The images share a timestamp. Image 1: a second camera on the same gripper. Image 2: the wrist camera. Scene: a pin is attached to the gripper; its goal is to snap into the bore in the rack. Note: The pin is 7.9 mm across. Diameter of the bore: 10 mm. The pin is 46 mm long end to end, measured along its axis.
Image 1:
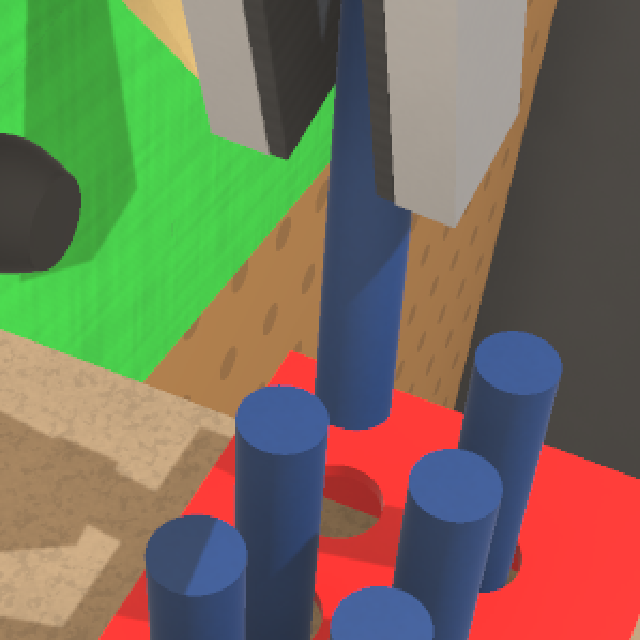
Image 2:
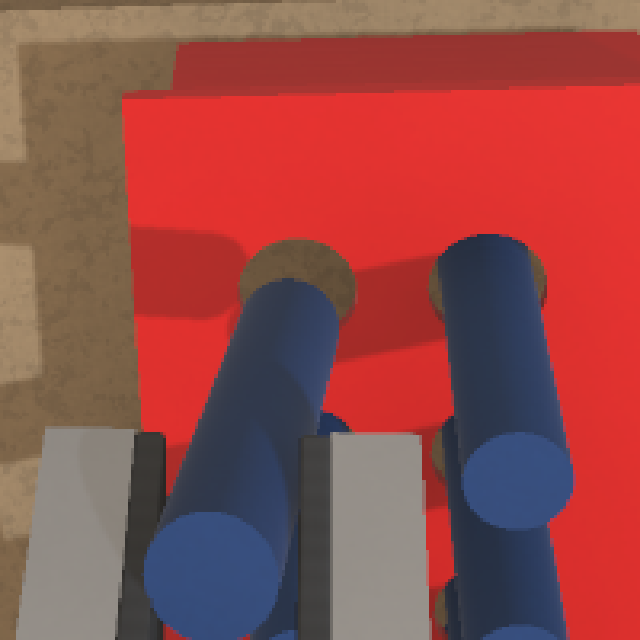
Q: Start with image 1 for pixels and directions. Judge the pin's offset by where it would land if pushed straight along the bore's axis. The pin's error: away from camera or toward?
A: Away from the camera.

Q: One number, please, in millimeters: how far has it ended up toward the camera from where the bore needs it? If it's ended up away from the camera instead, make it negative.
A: -3 mm

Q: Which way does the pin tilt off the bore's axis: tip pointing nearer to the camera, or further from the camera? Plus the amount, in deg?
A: 12° nearer

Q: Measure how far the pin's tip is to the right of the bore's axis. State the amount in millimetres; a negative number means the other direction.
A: 1
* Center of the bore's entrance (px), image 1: (337, 500)
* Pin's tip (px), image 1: (352, 406)
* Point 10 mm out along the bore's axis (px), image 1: (343, 438)
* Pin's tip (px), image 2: (289, 328)
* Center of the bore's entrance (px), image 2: (297, 292)
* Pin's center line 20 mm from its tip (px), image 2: (260, 418)
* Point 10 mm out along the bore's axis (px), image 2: (296, 353)
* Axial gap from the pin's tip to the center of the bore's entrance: 12 mm
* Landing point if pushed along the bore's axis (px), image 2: (290, 259)
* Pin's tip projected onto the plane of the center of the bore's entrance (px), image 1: (344, 479)
